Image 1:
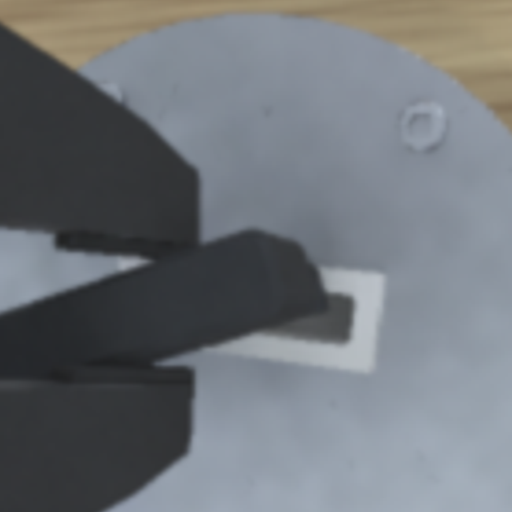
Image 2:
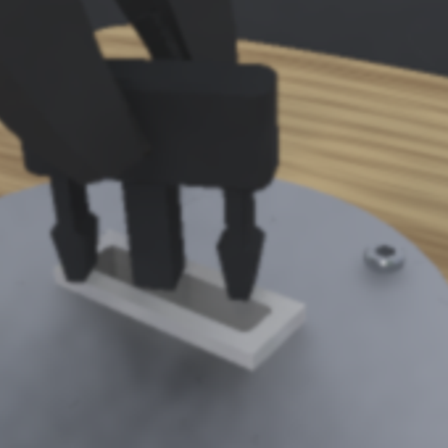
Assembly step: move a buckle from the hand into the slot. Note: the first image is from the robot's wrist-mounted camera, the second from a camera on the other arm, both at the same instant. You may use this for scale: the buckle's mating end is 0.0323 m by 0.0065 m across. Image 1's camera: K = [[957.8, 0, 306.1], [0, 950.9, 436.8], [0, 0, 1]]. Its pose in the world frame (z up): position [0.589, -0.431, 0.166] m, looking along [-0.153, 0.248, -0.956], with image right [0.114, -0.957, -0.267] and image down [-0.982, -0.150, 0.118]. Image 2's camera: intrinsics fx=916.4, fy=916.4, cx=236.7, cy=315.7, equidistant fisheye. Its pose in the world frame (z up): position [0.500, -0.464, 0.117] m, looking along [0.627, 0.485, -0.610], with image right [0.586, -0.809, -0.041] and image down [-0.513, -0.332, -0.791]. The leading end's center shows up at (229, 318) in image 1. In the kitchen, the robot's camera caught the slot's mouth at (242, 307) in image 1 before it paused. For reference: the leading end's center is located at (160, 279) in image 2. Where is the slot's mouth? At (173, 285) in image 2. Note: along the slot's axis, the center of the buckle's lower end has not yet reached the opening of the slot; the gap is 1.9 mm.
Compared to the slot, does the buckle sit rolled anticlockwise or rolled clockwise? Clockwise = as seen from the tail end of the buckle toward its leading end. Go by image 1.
anticlockwise
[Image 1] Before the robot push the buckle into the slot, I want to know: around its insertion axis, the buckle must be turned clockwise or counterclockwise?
Clockwise
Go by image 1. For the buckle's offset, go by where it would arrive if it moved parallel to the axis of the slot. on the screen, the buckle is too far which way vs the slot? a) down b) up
a
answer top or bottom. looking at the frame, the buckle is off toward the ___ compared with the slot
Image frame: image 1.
bottom
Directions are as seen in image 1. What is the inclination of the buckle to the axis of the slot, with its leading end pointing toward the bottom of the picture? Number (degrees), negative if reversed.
0
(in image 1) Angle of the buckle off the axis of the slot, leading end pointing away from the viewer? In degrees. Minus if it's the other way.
0
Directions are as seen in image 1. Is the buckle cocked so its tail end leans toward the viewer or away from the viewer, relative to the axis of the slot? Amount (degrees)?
0°
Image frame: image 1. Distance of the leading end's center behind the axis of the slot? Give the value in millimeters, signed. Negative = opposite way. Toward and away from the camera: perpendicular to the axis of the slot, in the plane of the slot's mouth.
1
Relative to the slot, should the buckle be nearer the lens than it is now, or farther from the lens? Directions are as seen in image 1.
Nearer
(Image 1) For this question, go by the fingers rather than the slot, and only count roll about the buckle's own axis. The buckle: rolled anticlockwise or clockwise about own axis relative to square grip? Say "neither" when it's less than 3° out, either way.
anticlockwise
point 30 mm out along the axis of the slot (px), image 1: (154, 304)
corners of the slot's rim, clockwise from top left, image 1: (139, 269), (356, 295), (350, 346), (135, 318)
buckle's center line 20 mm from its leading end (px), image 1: (174, 317)
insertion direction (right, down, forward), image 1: [0.27, -0.12, 0.96]
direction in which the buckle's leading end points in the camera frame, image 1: [0.26, -0.11, 0.96]
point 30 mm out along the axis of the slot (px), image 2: (156, 108)
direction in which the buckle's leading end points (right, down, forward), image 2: [0.03, 0.79, 0.61]
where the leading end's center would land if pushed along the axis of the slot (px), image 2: (161, 289)
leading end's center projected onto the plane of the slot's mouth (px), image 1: (234, 318)
